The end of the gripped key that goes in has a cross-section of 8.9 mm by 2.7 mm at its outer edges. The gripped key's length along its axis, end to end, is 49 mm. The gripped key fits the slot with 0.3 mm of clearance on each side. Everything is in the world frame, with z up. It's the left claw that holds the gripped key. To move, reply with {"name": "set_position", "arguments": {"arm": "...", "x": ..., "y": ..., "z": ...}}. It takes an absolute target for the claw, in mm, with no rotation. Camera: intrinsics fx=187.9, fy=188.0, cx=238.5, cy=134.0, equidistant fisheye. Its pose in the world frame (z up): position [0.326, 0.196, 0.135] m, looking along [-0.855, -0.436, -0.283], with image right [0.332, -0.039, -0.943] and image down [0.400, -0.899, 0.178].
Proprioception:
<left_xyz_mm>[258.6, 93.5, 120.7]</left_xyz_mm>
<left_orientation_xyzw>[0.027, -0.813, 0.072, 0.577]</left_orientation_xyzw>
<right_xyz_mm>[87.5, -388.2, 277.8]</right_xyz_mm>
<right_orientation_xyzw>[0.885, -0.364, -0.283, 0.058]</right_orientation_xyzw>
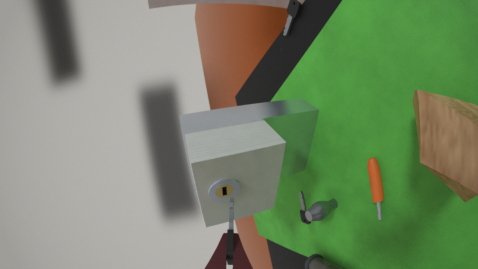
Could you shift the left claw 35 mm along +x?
{"name": "set_position", "arguments": {"arm": "left", "x": 293.6, "y": 93.5, "z": 120.7}}
